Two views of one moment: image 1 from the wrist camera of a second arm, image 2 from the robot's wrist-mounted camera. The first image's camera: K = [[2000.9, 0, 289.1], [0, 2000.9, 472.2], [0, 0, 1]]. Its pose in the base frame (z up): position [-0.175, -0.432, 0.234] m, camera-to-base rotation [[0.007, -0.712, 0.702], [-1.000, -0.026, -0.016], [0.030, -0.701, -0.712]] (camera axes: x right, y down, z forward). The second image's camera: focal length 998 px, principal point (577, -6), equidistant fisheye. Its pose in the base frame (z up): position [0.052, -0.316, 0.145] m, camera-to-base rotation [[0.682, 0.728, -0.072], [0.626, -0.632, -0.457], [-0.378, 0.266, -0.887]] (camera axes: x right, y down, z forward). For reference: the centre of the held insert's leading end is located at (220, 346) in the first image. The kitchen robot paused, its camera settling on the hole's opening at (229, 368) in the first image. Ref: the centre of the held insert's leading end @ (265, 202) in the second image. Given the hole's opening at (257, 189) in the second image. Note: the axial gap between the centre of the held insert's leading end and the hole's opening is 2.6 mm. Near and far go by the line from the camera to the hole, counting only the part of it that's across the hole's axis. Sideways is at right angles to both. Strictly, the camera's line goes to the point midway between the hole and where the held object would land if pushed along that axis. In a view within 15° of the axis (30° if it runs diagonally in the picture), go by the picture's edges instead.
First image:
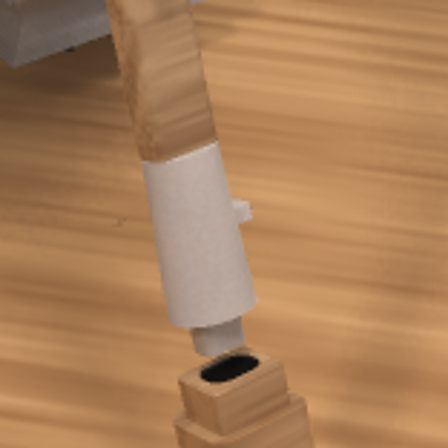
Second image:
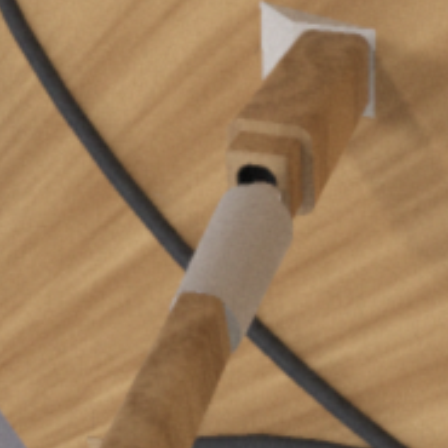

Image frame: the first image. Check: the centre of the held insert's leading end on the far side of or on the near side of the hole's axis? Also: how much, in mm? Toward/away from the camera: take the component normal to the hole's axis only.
Far side, 2 mm
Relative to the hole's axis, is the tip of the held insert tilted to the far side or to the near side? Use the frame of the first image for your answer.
Near side
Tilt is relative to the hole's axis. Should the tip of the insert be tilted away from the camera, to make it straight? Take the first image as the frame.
Yes
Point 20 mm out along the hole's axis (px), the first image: (200, 236)
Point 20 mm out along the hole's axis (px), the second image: (211, 262)
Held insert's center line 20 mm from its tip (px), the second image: (225, 283)
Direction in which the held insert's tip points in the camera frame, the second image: [0.00, -0.35, 0.94]
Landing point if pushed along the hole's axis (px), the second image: (270, 193)
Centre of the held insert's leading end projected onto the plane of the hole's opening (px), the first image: (224, 363)
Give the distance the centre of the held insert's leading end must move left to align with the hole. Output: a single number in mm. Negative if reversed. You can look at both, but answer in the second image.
2
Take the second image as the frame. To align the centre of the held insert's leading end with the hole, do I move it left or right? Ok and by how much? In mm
Left, 2 mm
